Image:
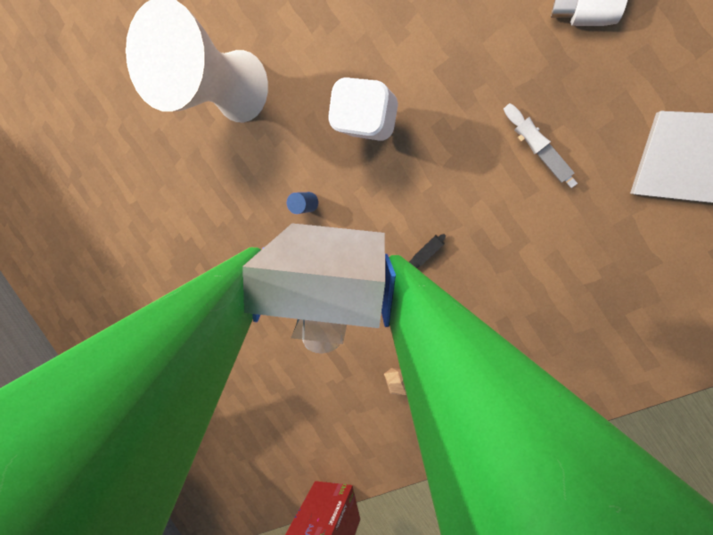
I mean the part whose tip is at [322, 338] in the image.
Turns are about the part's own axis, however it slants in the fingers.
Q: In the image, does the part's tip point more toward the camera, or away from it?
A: away
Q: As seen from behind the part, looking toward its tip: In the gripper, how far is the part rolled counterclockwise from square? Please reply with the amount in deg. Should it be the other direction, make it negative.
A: -7
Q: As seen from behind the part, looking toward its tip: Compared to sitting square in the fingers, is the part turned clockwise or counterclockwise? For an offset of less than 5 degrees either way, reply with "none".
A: clockwise
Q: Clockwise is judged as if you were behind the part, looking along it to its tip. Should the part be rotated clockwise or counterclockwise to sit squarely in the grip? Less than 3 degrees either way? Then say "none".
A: counterclockwise
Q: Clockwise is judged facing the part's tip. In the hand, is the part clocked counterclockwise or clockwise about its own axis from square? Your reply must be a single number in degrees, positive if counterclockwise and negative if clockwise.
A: +7
